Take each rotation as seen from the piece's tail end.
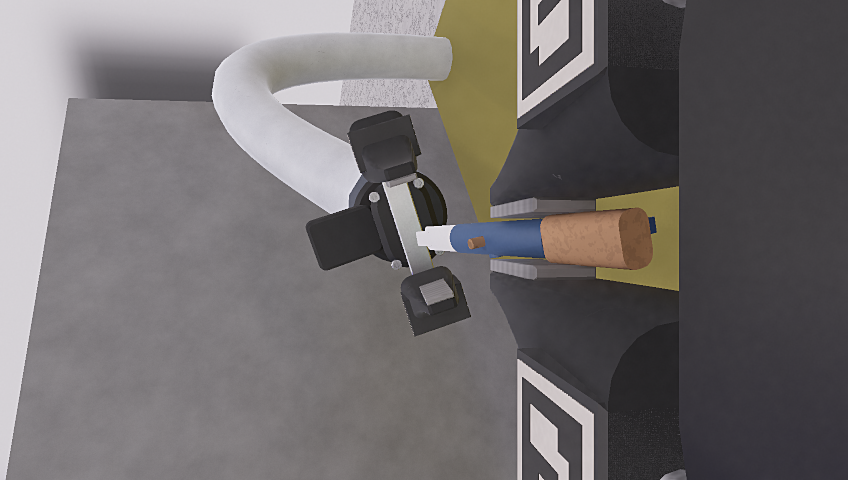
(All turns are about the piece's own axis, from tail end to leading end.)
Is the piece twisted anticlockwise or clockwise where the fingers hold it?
Anticlockwise
